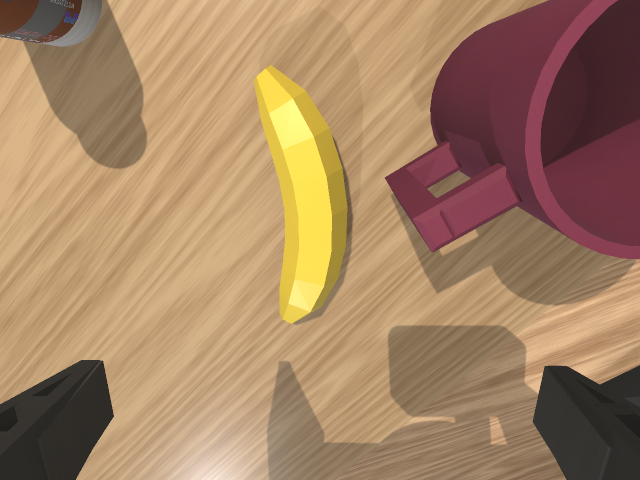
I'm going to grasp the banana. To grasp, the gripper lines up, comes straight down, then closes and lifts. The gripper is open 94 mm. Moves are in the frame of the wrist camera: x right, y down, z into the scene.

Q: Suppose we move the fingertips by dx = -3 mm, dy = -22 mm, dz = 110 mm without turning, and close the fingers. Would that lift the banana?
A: Yes.
